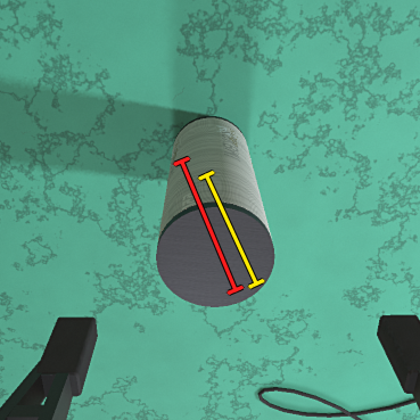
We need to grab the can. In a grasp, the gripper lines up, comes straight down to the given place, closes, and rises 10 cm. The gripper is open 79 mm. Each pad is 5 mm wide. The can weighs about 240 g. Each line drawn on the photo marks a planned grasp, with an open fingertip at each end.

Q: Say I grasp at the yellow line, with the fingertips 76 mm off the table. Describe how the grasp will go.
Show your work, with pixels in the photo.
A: Open fingertips: (206, 175) and (256, 283)
Way in: a finger hits the can at (192, 212).
Answer: A finger hits the can on the way in.
